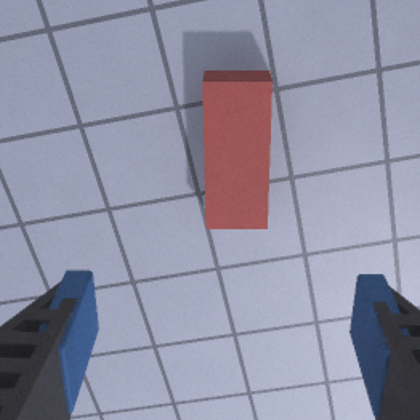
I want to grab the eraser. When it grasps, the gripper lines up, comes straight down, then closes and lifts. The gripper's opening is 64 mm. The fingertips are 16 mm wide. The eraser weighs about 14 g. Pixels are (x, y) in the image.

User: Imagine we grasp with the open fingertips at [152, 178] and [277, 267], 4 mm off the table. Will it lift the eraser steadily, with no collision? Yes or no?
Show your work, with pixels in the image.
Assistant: Way in: clear.
The fingers overlap it by 9 mm from their tips.
They meet a corner or a slope.
That's too steep for friction to hold.
Answer: No
